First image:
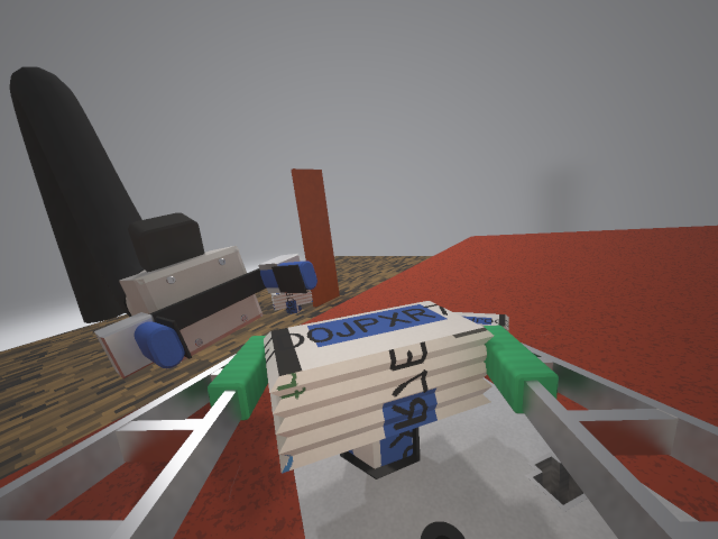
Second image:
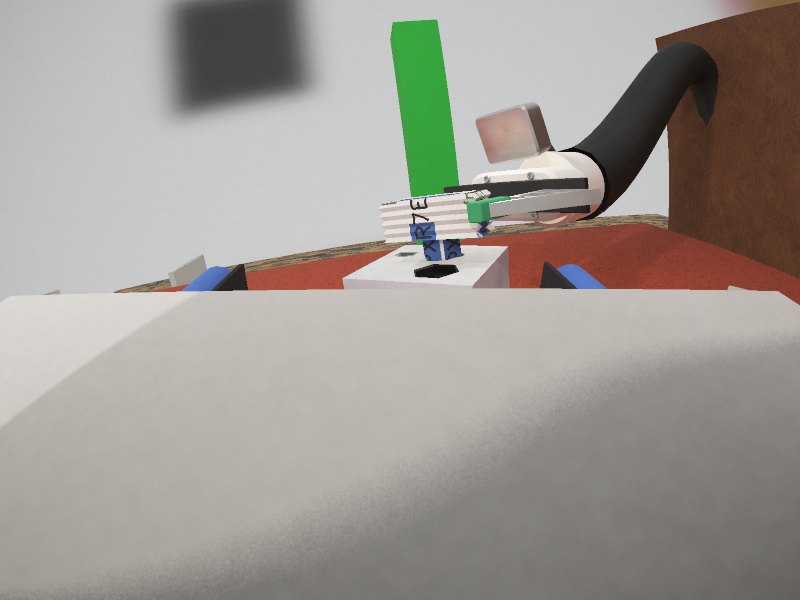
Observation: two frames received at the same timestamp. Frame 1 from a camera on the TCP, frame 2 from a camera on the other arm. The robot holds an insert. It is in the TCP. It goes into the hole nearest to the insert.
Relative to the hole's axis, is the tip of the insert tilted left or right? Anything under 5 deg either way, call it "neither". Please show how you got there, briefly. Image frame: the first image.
Tip at (378, 436)
30 mm back along its center line: (372, 335)
If it were straight, that would be at (365, 335)
The difference has a component of 6.9 px right
At about 3.96 px/mm, that's 6.9 / 3.96 = 1.7 mm
Its tail end leans asin(1.7 / 30) = 3° that way, so its tip points left
Answer: neither

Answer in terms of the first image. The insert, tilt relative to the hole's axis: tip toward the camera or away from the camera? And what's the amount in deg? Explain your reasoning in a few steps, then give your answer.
Tip at (378, 436)
30 mm back along its center line: (372, 335)
If it were straight, that would be at (365, 335)
The difference has a component of 0.3 px toward the camera
At about 1.71 px/mm, that's 0.3 / 1.71 = 0.2 mm
Its tail end leans asin(0.2 / 30) = 0° that way
Answer: 0 deg

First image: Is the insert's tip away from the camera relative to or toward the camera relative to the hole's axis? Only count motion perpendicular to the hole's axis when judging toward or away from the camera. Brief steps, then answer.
The first image: tip at (378, 436), hole at (380, 439)
The second image: tip at (442, 256), hole at (435, 270)
Let g be the gap along the axis, d the offset away from the first image's camera, and s the offset to the right in the first image
s ≈ -0.5 mm
In the first image it looks 0.7 mm out along the axis: 0.74 g + 0.68 d = 0.7
In the second image it looks 7.0 mm out along the axis: 0.96 g - 0.21 d + 0.2 s = 7.0
Solving: g = 6.2 mm, d = -5.7 mm
Answer: toward
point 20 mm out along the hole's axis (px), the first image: (373, 379)
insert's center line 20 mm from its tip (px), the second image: (437, 218)
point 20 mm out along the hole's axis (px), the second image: (431, 232)
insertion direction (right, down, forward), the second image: [0.13, 0.93, 0.36]
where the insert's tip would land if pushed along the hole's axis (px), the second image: (443, 267)
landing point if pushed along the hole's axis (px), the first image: (381, 455)

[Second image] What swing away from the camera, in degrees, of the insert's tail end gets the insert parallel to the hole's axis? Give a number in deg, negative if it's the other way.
-3

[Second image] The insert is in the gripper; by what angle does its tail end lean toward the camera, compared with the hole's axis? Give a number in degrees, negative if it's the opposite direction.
-3
